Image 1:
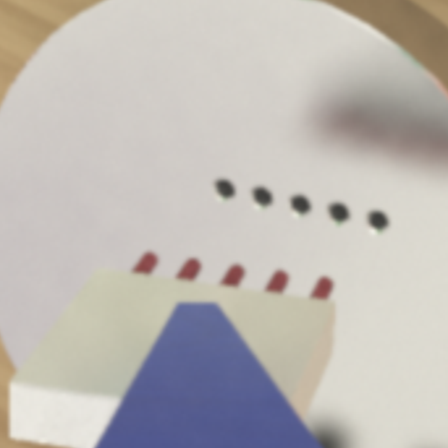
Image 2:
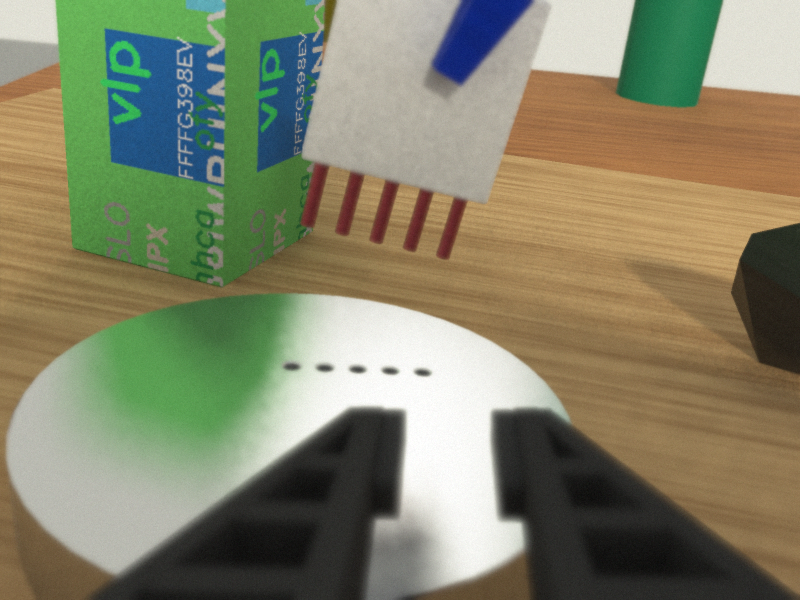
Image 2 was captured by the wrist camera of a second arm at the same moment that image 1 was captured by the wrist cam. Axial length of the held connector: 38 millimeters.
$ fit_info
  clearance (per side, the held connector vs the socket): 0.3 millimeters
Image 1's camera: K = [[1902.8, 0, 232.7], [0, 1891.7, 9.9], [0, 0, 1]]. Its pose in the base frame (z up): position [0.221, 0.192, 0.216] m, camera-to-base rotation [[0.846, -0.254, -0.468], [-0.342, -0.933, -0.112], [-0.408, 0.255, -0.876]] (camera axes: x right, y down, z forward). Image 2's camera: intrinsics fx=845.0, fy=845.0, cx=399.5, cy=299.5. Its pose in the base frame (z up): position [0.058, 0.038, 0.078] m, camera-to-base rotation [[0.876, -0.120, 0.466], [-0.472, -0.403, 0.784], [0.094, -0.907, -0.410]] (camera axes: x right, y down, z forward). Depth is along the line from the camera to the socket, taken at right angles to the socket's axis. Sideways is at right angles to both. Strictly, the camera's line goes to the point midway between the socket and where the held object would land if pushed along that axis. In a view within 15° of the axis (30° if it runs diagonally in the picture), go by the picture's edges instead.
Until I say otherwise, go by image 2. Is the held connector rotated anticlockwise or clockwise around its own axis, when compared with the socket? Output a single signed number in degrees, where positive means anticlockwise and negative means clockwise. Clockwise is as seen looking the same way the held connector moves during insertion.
0
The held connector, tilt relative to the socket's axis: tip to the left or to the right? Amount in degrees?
10° left
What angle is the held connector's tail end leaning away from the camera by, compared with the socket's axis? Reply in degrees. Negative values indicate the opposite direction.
1
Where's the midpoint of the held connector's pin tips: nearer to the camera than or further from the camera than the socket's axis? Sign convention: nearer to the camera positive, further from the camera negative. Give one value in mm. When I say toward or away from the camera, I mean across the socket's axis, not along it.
-0.2
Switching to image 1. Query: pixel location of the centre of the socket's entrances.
(299, 205)
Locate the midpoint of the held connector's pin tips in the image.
(236, 271)
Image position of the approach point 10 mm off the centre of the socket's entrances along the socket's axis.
(267, 234)
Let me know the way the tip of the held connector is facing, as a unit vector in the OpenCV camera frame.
[0.24, -0.27, 0.93]
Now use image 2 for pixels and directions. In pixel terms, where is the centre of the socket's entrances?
(357, 368)
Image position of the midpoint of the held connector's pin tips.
(375, 241)
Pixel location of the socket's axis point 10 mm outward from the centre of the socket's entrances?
(362, 310)
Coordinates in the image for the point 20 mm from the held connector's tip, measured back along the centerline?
(413, 107)
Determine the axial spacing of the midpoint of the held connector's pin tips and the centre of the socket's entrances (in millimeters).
21.3
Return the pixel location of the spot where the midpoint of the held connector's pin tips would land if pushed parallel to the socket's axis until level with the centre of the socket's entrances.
(364, 368)
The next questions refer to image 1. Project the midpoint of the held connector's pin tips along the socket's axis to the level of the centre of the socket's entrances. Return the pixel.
(307, 206)
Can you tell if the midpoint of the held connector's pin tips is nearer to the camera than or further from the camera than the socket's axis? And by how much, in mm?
0.8 mm nearer
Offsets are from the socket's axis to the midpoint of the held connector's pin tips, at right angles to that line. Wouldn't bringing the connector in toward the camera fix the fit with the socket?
No
